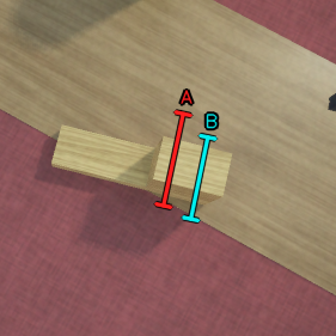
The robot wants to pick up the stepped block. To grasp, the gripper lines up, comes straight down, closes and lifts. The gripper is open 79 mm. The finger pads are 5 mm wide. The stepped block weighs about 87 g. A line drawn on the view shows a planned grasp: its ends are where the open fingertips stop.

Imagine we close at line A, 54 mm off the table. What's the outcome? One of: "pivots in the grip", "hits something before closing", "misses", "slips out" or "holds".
misses
